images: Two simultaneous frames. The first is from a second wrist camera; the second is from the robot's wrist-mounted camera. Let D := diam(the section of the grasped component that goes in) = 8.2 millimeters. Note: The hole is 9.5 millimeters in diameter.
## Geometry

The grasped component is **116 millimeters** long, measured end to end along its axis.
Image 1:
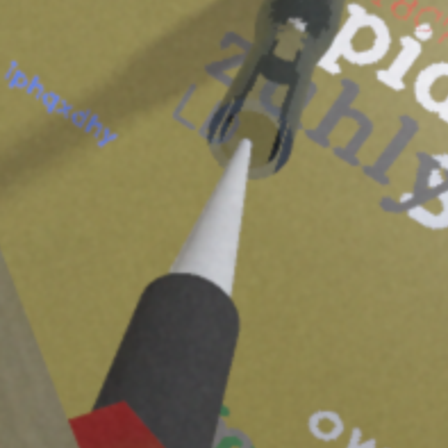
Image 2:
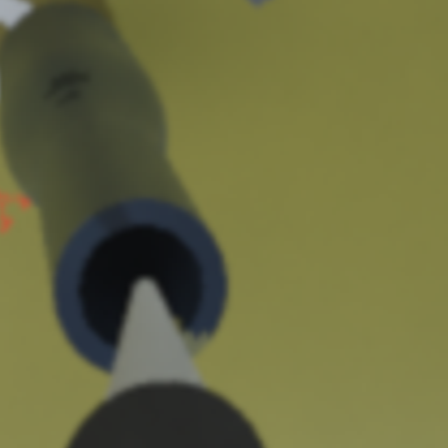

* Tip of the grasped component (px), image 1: [245, 143]
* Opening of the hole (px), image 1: [249, 139]
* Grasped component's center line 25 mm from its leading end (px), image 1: [218, 227]
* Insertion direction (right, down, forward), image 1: [0.27, -0.24, 0.93]
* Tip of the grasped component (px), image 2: [145, 291]
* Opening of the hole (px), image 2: [141, 288]
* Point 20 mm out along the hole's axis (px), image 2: [167, 360]
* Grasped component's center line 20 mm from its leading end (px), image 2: [152, 365]
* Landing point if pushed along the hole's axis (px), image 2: [143, 285]
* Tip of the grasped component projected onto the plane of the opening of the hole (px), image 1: [247, 138]
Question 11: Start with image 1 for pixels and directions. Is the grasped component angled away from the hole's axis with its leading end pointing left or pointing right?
Left
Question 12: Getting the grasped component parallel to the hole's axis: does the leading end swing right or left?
Right
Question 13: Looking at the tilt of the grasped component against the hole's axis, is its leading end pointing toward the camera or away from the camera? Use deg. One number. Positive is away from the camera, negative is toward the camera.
-3
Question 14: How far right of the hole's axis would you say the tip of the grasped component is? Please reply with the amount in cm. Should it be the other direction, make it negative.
-0.03
